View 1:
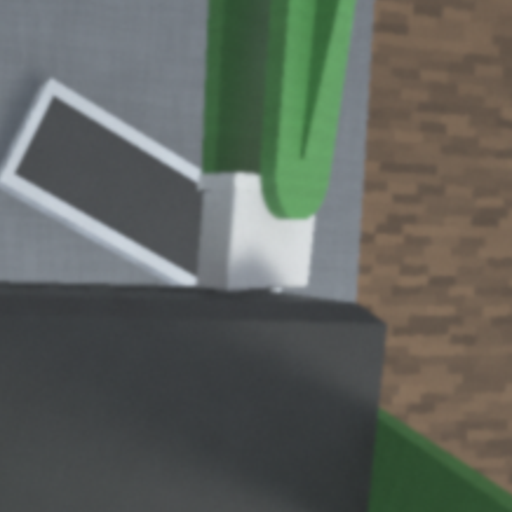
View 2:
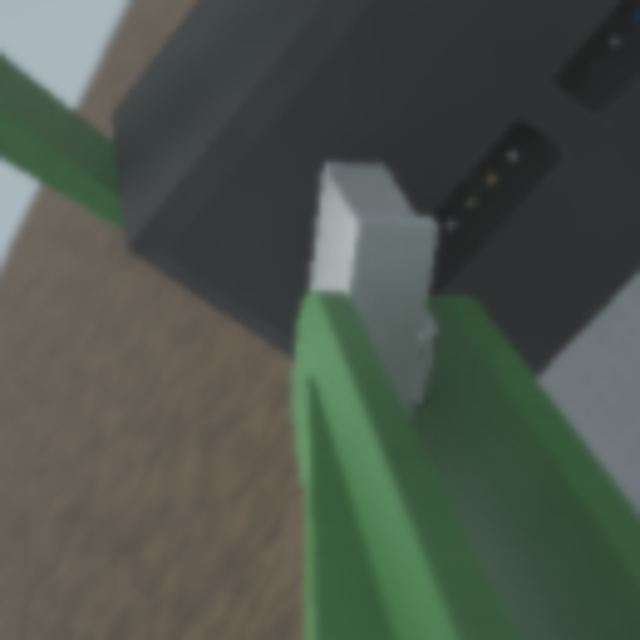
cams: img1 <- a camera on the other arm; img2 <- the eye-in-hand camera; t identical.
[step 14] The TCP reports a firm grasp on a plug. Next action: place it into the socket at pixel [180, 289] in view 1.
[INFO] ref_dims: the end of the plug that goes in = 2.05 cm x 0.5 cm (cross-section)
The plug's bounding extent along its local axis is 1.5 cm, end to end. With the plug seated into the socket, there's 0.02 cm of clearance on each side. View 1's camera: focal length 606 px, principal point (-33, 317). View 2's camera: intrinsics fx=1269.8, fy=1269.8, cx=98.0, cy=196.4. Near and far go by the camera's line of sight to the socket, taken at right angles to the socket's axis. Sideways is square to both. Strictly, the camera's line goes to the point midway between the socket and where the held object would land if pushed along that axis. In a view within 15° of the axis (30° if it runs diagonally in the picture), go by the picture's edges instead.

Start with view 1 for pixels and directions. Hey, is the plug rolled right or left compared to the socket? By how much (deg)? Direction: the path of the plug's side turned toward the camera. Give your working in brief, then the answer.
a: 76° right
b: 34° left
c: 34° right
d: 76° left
Across its leading end, its midline runs from (237, 285) to (270, 288)
Matched to the socket, that would run from (245, 285) to (262, 288)
So it's rolled about 34° right
So: c
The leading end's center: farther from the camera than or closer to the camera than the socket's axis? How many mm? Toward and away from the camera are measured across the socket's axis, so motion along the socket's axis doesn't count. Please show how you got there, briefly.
View 1: leading end at (253, 287), socket at (180, 289)
View 2: leading end at (341, 280), socket at (456, 231)
Let g be the gap along the axis, d the offset away from view 1's camera, and s the offset to the right in view 1
s ≈ 10.1 mm
In view 1 it looks 0.9 mm out along the axis: 1.0 g + 0.06 d = 0.9
In view 2 it looks -1.9 mm out along the axis: 0.48 g + 0.87 d - 0.09 s = -1.9
Solving: g = 1.0 mm, d = -1.7 mm
So: Closer, 1.7 mm
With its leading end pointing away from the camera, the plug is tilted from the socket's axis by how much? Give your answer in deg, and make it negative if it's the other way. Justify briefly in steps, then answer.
If it were straight, the plug would be seen about 87° from end-on
It's seen about 85° from end-on
Its back end leans 87 - 85 = 2° closer to the camera, so its leading end points farther from the camera
So: 2
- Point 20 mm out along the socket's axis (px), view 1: (188, 157)
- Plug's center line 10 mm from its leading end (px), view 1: (260, 217)
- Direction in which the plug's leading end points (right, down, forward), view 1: [-0.02, 0.99, 0.15]
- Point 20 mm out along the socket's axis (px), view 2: (540, 348)
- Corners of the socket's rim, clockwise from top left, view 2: (519, 116), (567, 153), (398, 339), (350, 307)
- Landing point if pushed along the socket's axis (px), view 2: (338, 275)
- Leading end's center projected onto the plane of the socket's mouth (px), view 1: (253, 293)
